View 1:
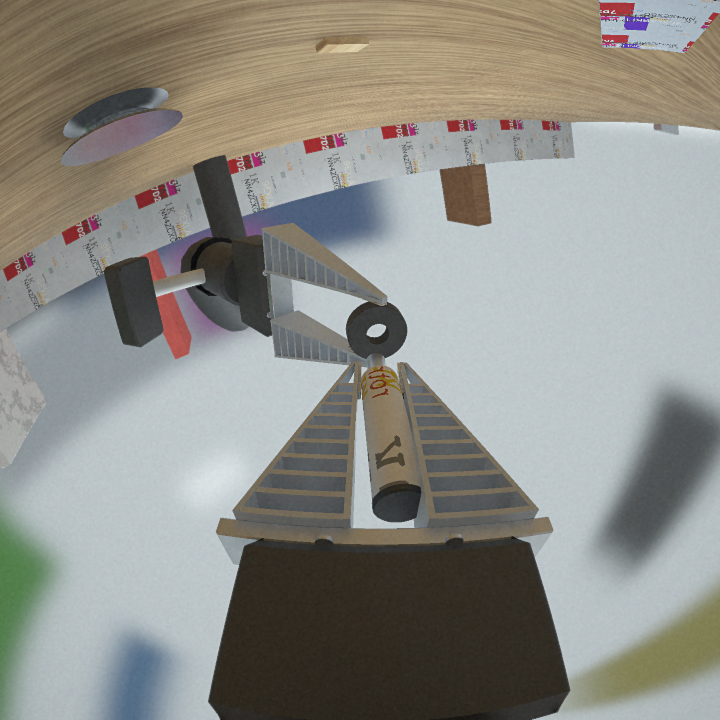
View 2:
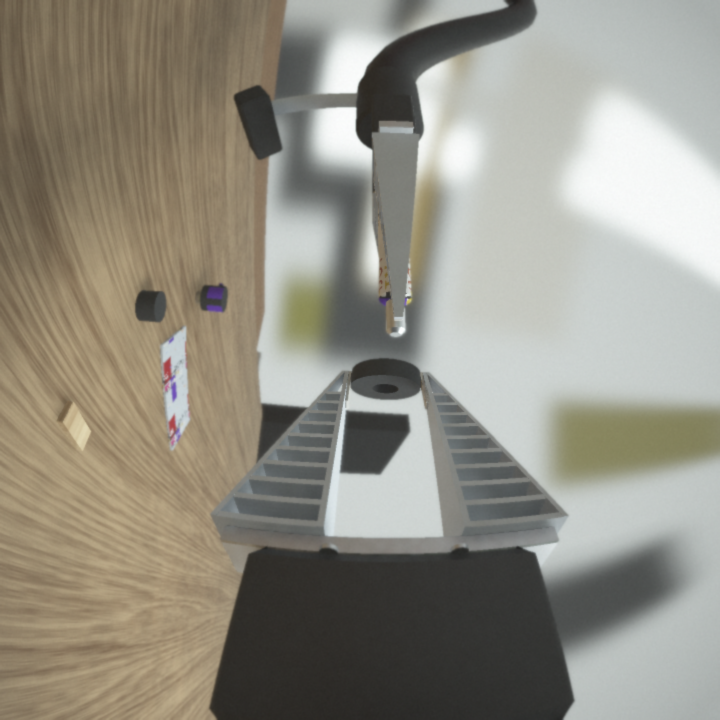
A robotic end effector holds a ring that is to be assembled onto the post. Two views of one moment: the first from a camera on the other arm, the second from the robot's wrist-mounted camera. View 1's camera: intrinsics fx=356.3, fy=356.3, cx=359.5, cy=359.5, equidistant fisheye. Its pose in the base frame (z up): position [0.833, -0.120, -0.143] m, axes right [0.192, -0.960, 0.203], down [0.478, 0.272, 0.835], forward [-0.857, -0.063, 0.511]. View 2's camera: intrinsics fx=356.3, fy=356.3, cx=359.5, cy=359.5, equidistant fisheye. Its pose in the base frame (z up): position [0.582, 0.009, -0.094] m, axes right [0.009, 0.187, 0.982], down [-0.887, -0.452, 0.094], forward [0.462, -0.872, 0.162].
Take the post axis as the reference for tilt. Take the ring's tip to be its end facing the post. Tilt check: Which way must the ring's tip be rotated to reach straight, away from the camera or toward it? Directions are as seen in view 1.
The tip must be rotated 4° toward the camera.

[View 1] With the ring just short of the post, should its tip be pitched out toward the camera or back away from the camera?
Out toward the camera

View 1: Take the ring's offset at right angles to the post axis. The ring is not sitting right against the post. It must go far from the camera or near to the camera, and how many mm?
Far from the camera, by 4 mm.

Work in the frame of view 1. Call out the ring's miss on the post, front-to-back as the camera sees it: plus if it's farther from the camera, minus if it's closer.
-4 mm

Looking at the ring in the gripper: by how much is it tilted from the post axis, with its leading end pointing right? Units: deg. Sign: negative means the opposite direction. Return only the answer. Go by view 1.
+5

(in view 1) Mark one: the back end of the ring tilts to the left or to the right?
left
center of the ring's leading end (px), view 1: [377, 334]
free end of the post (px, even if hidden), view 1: [375, 359]
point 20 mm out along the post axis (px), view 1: [372, 341]
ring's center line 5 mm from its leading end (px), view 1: [376, 330]
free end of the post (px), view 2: [395, 334]
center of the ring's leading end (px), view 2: [386, 372]
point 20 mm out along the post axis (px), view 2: [396, 372]
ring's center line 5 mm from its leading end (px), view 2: [385, 382]
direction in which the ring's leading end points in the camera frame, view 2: [0.07, -0.90, 0.42]
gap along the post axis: 19 mm
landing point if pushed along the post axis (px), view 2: [385, 336]
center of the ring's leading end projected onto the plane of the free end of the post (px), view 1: [381, 350]
